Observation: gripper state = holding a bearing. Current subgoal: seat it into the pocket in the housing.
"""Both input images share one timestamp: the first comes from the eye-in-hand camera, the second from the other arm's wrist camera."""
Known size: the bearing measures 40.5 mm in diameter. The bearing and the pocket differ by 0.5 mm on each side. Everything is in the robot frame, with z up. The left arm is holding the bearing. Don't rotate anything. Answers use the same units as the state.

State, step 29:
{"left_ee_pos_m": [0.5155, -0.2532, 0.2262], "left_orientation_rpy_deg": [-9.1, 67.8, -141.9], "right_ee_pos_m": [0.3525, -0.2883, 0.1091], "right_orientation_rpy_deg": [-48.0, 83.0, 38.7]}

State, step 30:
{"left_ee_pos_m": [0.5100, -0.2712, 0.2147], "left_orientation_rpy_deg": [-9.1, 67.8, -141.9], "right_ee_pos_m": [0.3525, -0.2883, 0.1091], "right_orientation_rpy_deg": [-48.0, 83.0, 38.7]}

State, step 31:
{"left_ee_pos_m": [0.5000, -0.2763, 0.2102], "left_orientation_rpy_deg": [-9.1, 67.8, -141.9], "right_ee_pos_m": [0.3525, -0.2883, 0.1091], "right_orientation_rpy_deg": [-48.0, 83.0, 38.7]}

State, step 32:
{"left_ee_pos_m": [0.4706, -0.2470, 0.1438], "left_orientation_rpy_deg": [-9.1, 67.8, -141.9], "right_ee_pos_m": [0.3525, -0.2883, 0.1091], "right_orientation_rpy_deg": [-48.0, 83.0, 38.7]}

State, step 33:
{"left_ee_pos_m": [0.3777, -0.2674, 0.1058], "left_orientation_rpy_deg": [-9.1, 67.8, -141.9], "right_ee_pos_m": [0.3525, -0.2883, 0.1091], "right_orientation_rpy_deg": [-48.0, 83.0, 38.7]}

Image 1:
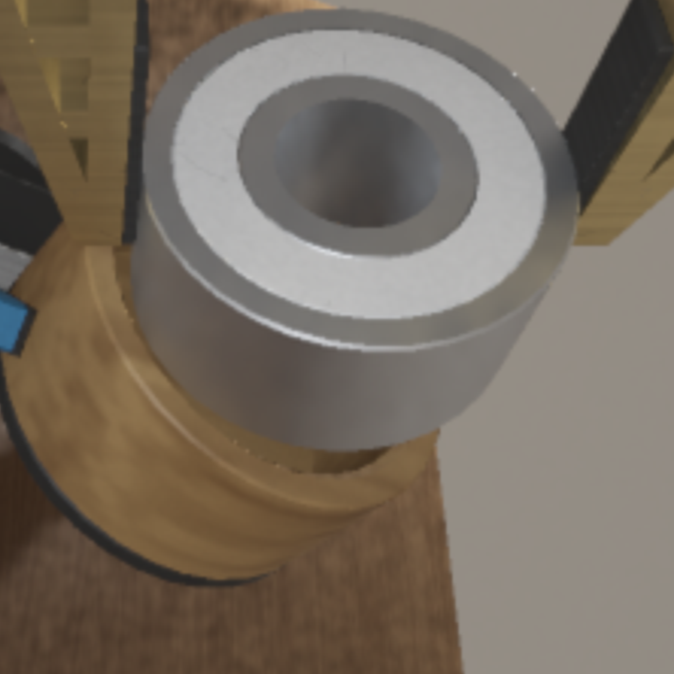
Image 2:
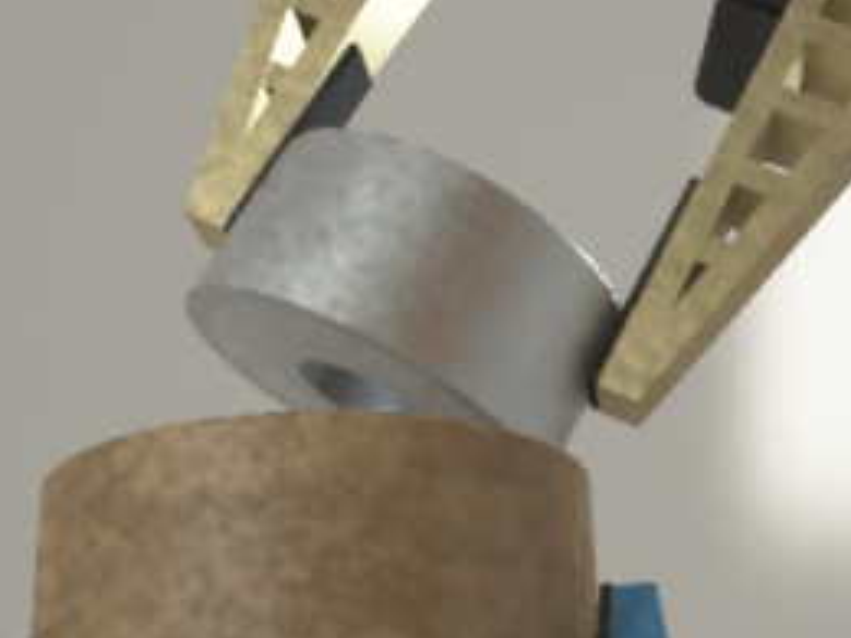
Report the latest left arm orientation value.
[-9.1, 67.8, -141.9]
